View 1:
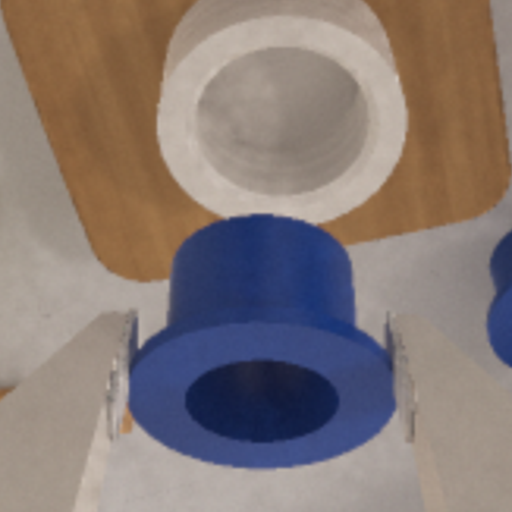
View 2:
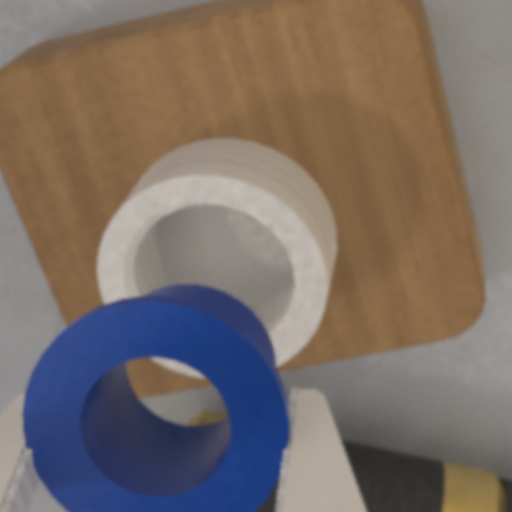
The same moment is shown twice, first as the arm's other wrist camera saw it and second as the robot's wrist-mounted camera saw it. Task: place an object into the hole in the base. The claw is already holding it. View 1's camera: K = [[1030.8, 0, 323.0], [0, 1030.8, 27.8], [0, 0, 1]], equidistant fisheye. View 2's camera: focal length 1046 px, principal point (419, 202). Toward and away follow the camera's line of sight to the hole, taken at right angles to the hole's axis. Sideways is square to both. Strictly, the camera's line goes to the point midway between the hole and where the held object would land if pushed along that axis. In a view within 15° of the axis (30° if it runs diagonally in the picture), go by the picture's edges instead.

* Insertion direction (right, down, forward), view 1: [-0.07, -0.44, 0.90]
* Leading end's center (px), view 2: (191, 365)
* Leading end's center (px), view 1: (261, 276)

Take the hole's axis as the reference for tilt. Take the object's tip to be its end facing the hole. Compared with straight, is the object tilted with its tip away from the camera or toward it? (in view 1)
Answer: It's tilted with its tip toward the camera.
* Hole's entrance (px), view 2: (212, 281)
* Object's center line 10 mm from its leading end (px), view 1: (261, 345)
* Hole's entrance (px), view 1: (282, 129)

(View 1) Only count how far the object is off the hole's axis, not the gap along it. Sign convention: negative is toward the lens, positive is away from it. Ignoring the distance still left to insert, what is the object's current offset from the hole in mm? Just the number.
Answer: 2.8

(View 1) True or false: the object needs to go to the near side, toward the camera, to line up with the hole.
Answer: True
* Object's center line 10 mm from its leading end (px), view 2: (172, 398)
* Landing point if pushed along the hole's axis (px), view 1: (258, 147)
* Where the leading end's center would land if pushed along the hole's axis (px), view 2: (232, 264)
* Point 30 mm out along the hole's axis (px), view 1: (291, 270)
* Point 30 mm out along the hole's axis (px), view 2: (162, 397)

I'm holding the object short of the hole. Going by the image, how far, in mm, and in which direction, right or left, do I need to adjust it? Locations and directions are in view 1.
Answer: 3.4 mm, right
